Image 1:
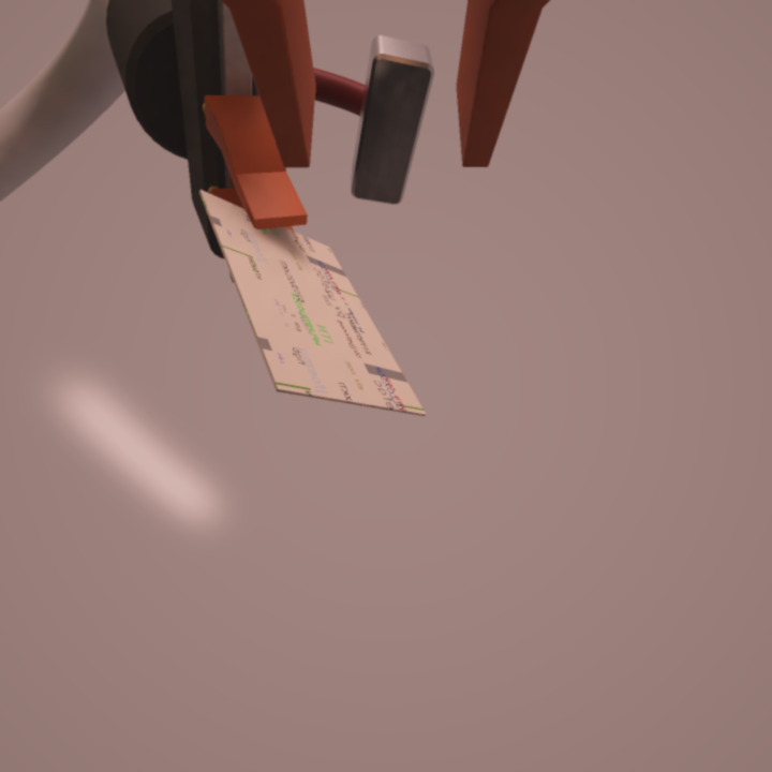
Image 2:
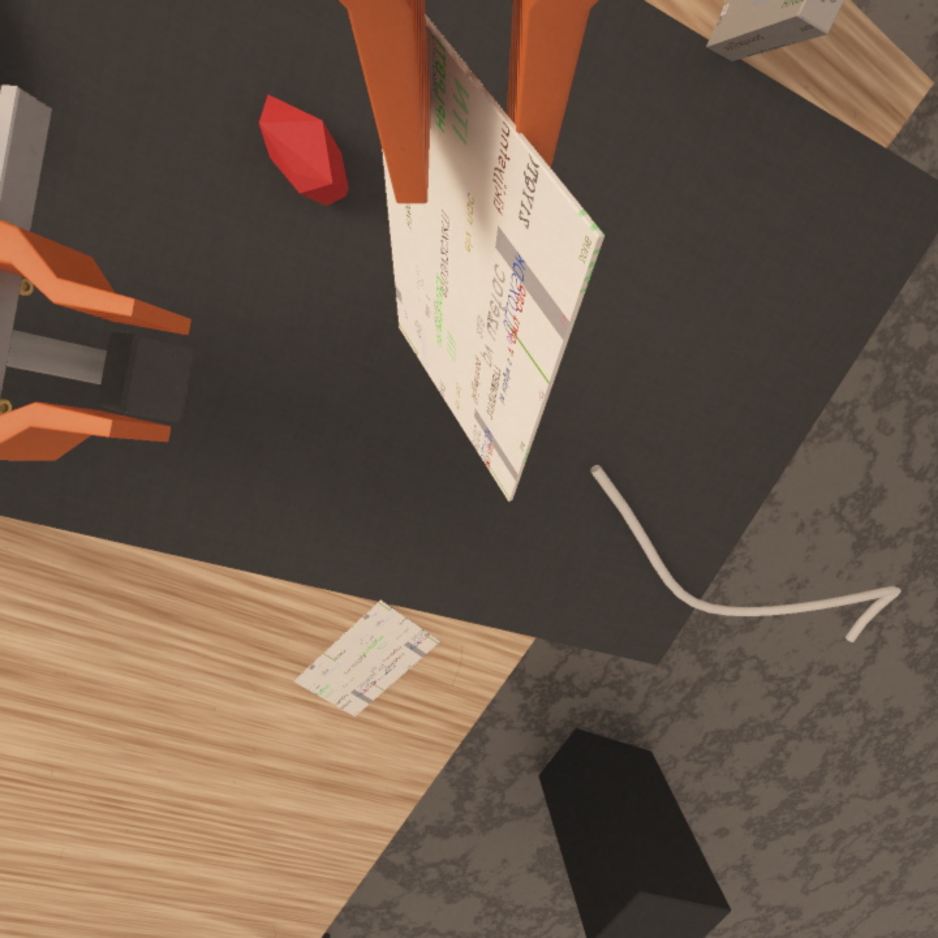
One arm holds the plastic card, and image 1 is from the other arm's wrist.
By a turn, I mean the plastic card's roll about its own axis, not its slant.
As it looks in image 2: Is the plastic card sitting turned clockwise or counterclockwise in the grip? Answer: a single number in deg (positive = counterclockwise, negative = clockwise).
30
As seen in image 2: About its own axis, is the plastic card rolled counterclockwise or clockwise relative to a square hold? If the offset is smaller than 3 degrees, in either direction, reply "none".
Counterclockwise
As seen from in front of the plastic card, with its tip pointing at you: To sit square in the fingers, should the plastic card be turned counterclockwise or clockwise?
Counterclockwise
